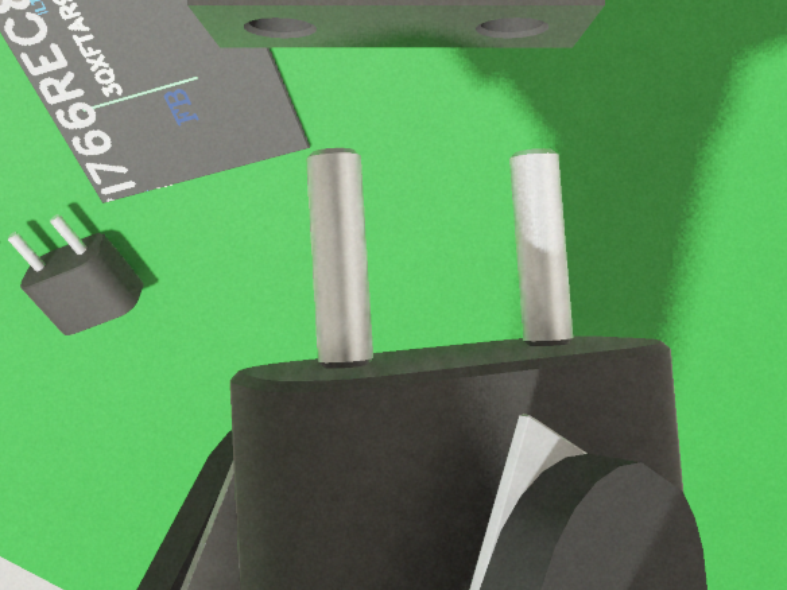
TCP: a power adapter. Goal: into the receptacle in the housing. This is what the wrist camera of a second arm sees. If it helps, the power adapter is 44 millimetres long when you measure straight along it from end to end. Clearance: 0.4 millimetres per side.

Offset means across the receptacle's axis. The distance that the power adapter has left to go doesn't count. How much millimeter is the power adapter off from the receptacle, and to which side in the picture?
3.5 mm to the right
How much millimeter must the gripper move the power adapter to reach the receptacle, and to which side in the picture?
3.5 mm to the left
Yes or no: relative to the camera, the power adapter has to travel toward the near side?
Yes
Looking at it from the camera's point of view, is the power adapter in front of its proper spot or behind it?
behind
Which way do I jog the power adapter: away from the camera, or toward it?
toward
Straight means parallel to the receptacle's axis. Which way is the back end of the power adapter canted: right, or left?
It's canted right.
